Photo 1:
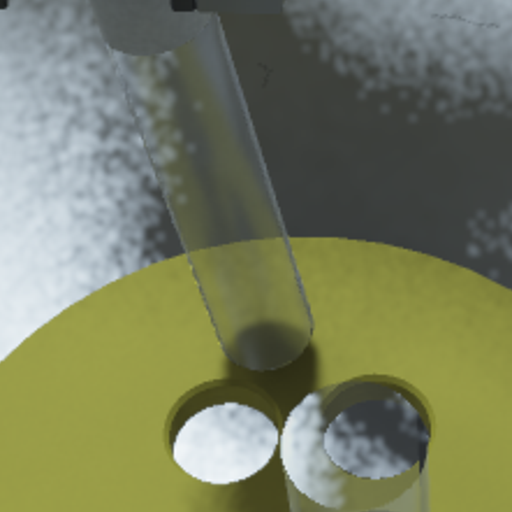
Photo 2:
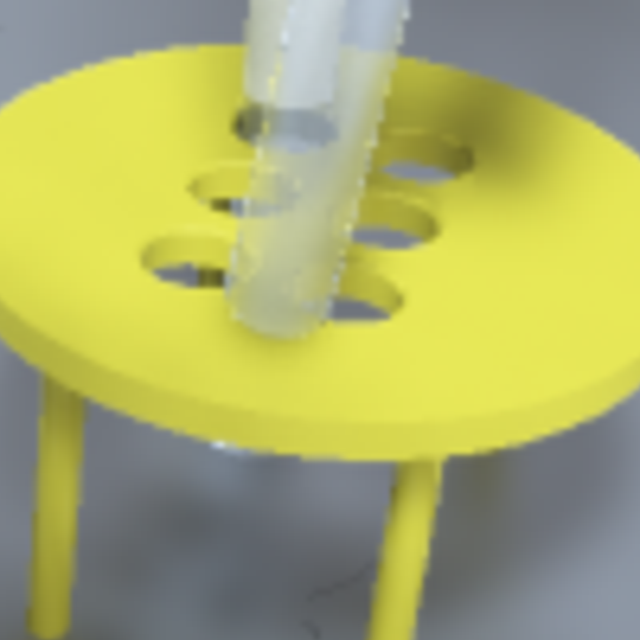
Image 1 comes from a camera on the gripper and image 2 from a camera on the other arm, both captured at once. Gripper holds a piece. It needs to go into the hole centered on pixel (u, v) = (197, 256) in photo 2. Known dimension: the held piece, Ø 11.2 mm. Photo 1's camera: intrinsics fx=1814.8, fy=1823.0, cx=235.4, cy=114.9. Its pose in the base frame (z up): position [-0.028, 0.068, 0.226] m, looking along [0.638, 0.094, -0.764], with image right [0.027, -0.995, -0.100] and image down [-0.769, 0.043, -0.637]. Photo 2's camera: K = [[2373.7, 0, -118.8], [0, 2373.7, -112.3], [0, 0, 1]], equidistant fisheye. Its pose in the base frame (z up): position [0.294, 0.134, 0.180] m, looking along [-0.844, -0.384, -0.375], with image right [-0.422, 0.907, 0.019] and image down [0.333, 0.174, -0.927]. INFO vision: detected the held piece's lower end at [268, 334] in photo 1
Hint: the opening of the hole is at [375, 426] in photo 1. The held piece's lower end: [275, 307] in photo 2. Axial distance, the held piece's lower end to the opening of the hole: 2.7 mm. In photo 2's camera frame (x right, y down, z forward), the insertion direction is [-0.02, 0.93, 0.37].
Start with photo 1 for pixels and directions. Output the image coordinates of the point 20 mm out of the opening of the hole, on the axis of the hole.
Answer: [367, 328]
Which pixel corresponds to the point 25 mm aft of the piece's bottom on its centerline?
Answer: [219, 194]
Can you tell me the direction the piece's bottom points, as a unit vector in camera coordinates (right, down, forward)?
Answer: [0.22, 0.68, 0.70]
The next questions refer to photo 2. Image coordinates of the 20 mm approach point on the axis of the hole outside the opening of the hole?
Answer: [212, 95]
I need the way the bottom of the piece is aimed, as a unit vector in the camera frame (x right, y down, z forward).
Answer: [-0.10, 0.87, 0.47]
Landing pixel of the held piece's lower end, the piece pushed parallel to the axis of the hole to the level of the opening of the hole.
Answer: [273, 329]
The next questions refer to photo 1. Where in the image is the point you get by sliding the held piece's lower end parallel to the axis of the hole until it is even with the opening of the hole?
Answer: [270, 346]
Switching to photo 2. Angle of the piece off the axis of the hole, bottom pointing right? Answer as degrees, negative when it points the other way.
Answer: -6
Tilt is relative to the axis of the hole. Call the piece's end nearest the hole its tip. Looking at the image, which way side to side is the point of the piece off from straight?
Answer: Left
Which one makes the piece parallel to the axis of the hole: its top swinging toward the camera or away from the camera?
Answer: away
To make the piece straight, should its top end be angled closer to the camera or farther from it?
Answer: It should be angled farther from the camera.
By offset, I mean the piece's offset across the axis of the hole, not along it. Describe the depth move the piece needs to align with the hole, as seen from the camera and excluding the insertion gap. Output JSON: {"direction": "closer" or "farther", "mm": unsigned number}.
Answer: {"direction": "farther", "mm": 13.5}
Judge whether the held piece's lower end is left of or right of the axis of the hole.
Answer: right
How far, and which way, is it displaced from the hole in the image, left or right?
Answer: 8.9 mm right
